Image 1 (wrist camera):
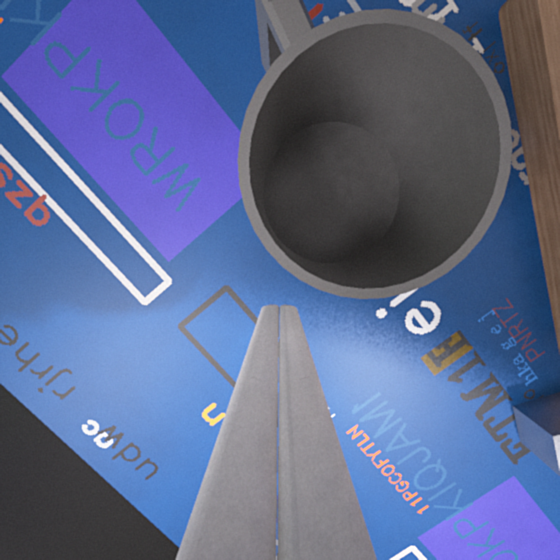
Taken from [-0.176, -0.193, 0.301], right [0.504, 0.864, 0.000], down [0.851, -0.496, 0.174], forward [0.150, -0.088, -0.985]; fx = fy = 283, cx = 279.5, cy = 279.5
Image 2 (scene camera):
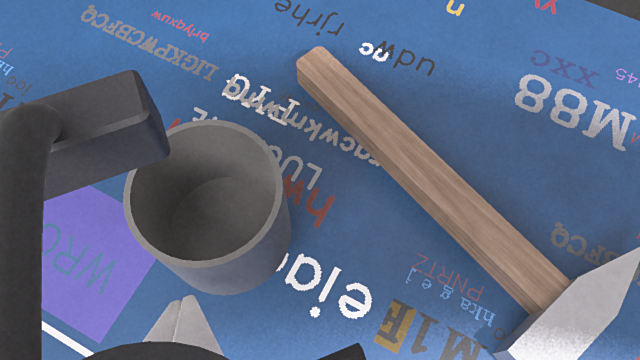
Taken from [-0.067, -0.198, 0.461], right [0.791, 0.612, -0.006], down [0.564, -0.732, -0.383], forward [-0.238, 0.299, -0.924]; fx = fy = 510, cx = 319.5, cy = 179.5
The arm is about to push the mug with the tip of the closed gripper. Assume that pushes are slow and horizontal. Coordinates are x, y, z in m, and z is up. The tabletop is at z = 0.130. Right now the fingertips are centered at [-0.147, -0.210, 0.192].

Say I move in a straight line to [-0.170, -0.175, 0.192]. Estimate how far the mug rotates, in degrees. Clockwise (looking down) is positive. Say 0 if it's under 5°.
0
